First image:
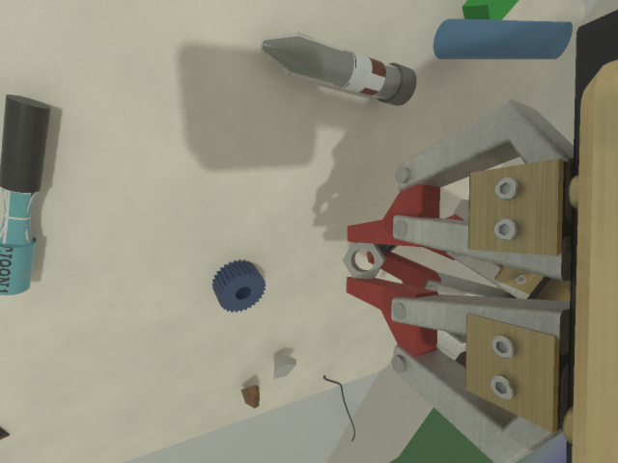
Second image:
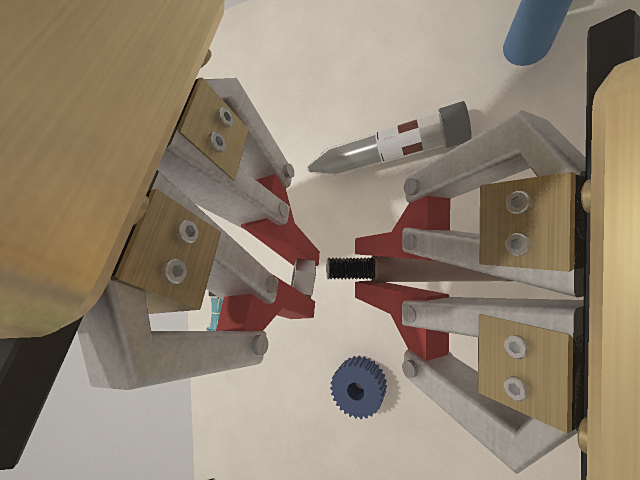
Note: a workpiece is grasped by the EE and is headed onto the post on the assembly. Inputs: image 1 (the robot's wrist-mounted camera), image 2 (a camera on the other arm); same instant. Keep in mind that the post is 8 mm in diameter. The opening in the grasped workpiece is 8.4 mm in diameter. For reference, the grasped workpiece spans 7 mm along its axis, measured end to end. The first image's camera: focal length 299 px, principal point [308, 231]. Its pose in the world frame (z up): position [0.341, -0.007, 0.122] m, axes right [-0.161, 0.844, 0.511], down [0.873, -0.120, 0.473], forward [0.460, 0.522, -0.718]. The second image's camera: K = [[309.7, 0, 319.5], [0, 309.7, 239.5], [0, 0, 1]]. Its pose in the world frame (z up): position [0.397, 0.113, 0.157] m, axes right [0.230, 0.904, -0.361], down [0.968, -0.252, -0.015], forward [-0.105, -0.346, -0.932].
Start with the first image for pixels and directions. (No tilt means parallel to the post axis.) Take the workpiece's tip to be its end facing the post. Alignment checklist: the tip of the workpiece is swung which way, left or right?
left
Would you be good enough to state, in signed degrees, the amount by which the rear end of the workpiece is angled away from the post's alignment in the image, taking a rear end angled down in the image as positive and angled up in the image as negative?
-7°
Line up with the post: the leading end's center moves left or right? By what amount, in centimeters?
Right, 0.27 cm
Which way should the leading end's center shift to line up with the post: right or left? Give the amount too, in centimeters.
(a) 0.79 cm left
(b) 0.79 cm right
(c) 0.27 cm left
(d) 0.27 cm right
d
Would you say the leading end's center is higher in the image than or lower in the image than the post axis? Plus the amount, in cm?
Lower, 0.39 cm
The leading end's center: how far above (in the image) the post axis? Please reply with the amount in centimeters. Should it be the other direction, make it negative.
-0.39
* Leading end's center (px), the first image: [365, 258]
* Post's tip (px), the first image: [376, 247]
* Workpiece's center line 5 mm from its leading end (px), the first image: [363, 260]
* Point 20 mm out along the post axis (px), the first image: [361, 257]
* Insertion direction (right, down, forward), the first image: [0.46, -0.13, 0.88]
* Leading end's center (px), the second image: [312, 281]
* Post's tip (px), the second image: [327, 268]
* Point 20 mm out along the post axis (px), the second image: [269, 268]
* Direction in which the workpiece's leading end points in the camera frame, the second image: [0.98, 0.17, 0.14]
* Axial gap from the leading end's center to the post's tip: 0.53 cm
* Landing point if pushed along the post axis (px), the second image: [327, 281]
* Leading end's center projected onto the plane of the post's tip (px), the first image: [369, 256]
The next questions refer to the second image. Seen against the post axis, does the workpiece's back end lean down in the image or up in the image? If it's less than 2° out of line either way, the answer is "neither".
Up
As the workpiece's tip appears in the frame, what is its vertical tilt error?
Tip tilted down
